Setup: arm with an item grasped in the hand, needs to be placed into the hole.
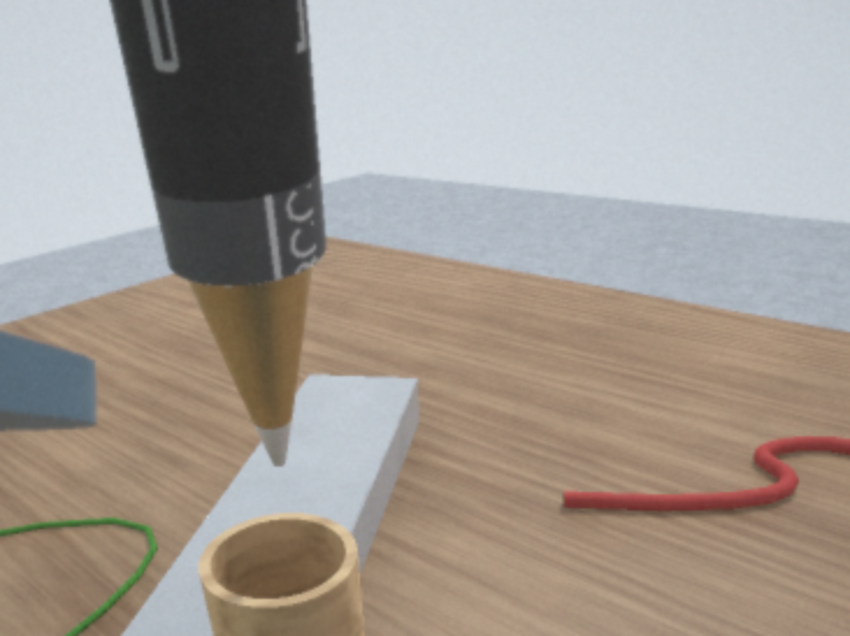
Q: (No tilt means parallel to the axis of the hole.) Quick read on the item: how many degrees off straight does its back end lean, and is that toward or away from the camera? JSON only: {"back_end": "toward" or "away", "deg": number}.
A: {"back_end": "toward", "deg": 8}
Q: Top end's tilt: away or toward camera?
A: toward
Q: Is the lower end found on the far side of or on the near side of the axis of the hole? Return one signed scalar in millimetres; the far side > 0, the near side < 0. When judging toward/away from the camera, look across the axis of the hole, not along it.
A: 0.5
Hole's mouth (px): [278, 556]
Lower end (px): [279, 463]
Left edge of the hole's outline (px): [210, 566]
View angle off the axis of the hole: 55°
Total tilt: 8°
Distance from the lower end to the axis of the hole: 2.0 mm
